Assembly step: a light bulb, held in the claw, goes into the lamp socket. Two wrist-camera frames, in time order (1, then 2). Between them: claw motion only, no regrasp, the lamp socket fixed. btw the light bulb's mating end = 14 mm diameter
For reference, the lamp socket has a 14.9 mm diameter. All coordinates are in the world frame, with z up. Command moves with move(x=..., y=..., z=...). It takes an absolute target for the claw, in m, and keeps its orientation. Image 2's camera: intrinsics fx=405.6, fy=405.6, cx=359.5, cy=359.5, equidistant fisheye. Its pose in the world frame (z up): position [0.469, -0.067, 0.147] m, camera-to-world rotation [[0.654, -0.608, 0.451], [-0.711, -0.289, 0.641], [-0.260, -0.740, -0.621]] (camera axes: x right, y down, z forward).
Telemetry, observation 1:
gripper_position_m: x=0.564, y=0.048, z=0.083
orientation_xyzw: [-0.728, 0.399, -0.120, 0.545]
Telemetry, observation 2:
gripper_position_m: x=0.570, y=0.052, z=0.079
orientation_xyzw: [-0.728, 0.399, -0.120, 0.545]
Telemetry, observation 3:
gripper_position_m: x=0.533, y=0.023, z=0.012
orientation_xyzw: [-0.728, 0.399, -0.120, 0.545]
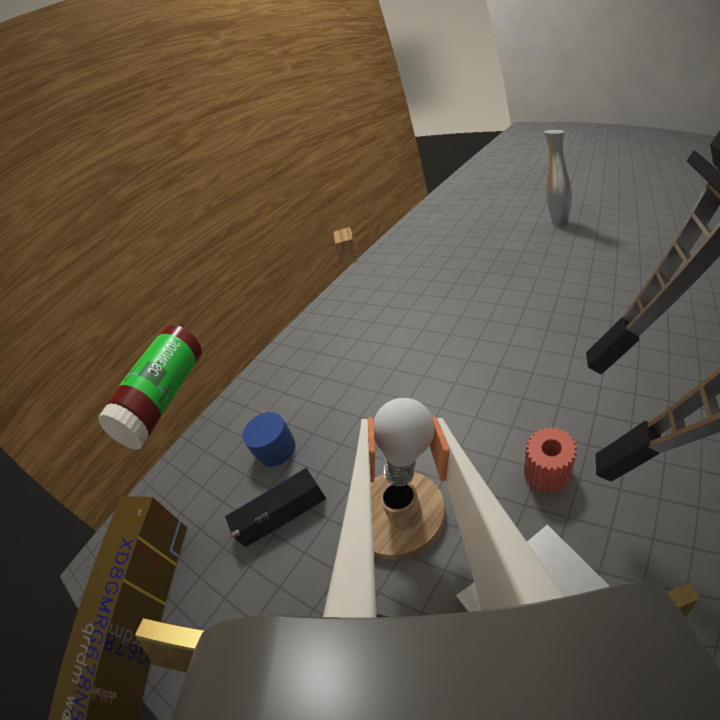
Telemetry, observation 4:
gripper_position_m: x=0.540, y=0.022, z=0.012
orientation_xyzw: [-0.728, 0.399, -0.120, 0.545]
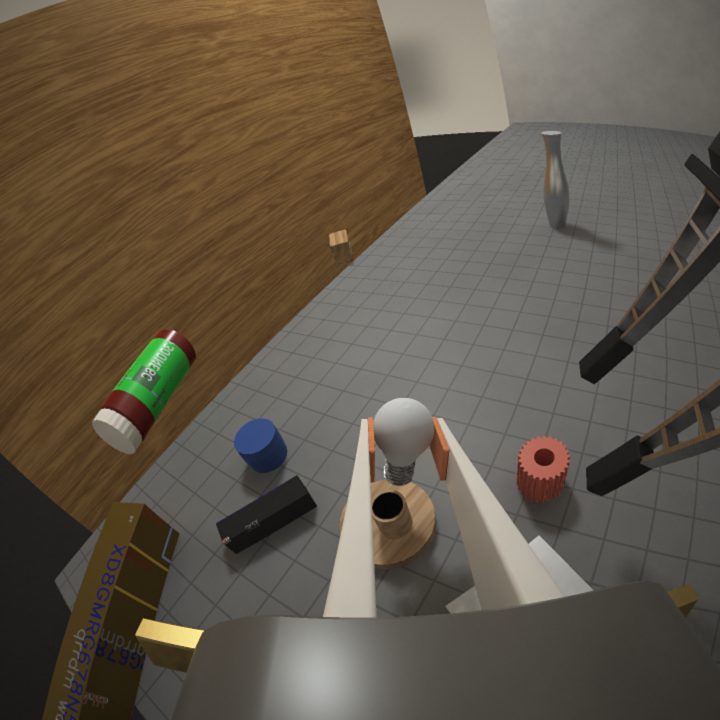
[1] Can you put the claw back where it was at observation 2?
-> move(x=0.570, y=0.052, z=0.079)
